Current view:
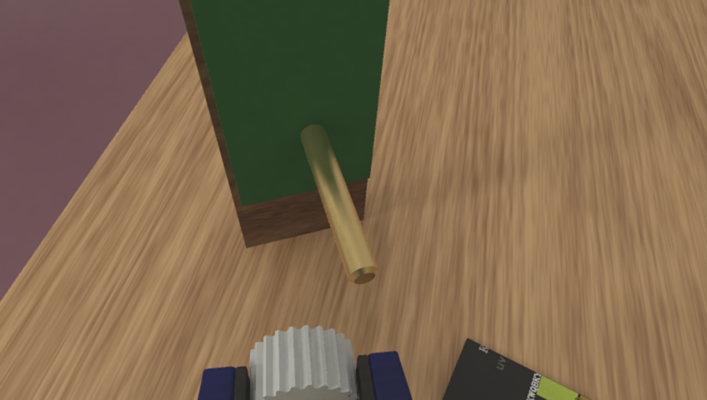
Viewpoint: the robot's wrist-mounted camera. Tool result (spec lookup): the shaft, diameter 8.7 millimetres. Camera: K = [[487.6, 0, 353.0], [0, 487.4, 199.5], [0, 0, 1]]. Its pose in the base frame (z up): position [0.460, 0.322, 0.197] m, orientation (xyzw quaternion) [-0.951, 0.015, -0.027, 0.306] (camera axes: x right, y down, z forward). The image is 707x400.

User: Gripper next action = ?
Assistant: Swing the gripped gear's back end 9 deg right and 13 deg away from the camera, pivoting on its leading end. Shift the gripped gear 20.4 mm right and 8.2 mm away from the camera. Then guide it straight on.
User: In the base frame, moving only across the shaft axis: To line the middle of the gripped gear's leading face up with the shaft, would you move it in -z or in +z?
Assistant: -z
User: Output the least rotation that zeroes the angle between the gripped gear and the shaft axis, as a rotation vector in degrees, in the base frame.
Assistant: [11, 3, 10]
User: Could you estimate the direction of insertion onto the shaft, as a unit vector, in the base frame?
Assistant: [-0.26, 0.97, 0.00]
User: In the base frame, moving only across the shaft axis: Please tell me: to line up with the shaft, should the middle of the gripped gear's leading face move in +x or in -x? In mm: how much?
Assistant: 20.6 mm +x
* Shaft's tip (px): (364, 278)
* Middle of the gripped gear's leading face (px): (301, 354)
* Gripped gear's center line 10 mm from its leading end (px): (304, 395)
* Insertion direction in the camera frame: [-0.30, -0.78, 0.55]
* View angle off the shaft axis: 66 deg
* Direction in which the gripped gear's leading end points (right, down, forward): [-0.13, -0.68, 0.72]
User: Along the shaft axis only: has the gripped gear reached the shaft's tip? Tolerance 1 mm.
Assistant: No
